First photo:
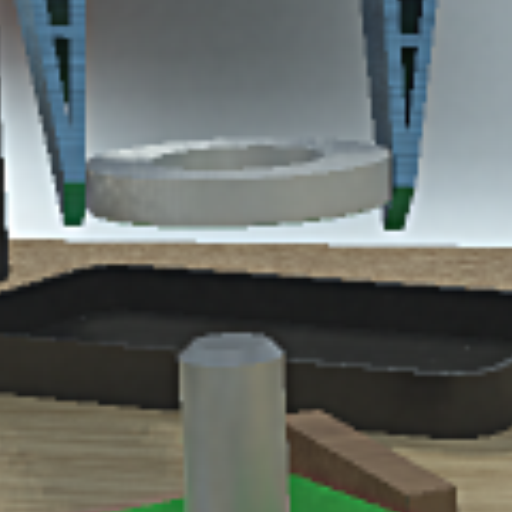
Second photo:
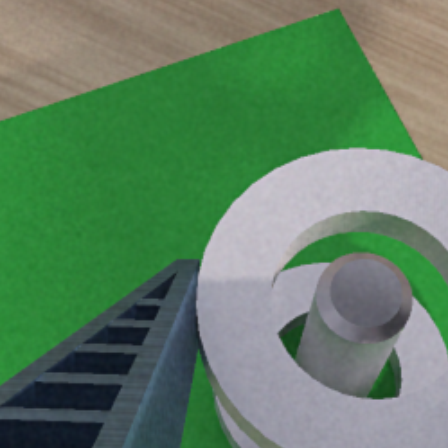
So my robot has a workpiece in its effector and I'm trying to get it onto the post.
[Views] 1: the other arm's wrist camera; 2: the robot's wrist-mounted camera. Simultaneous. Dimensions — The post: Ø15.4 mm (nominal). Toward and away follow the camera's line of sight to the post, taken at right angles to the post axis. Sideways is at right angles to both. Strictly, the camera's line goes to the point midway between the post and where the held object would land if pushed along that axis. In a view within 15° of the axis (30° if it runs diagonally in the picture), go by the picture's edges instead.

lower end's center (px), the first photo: [239, 203]
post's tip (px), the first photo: [230, 341]
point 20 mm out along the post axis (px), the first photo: [223, 205]
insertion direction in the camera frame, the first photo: [0.03, 0.97, 0.23]
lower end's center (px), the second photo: [363, 319]
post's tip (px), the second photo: [366, 292]
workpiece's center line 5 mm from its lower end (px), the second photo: [368, 306]
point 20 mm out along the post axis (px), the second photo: [387, 240]
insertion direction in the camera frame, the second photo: [-0.08, 0.41, 0.91]
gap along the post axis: 18.4 mm
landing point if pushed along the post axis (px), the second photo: [345, 361]
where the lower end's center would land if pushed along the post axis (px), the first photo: [244, 324]
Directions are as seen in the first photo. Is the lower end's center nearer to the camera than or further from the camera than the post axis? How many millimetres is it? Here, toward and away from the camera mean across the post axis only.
further, 11.6 mm
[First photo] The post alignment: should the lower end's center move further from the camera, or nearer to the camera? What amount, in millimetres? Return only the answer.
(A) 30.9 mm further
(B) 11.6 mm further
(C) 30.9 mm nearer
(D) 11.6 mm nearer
D
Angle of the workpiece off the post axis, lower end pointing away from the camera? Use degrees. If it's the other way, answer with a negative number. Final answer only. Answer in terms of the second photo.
0
